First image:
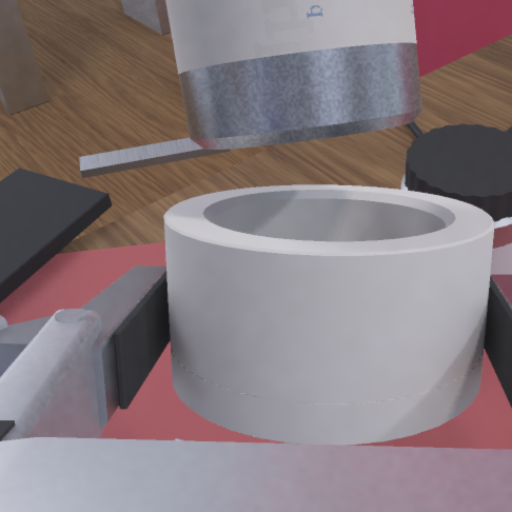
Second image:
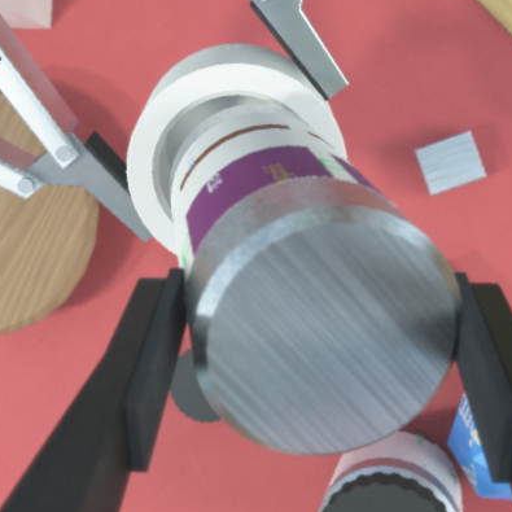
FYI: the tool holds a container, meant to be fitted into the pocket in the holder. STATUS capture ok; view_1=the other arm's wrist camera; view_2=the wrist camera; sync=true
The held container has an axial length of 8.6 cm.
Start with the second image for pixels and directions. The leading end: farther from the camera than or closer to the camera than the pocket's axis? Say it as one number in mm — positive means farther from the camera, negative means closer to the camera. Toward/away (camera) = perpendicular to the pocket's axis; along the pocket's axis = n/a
-2.0
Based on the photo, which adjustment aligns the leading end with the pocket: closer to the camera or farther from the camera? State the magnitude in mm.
farther, 2.0 mm
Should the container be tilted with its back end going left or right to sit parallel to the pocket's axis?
left
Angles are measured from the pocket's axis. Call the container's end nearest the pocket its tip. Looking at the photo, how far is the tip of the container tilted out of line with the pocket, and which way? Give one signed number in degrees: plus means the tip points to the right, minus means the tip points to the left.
-8°
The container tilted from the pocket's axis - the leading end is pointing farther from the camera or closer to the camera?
farther
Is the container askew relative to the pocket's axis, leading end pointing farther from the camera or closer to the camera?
farther
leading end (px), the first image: (308, 134)
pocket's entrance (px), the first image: (329, 211)
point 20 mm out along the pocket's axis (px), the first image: (331, 99)
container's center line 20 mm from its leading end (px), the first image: (292, 18)
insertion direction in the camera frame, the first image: [-0.02, 0.96, 0.28]
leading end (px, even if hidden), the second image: (251, 184)
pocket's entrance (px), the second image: (237, 174)
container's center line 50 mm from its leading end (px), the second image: (288, 255)
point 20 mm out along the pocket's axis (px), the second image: (236, 200)
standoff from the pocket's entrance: 13.8 mm
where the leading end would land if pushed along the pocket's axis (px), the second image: (251, 167)
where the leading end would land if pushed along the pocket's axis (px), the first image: (307, 209)
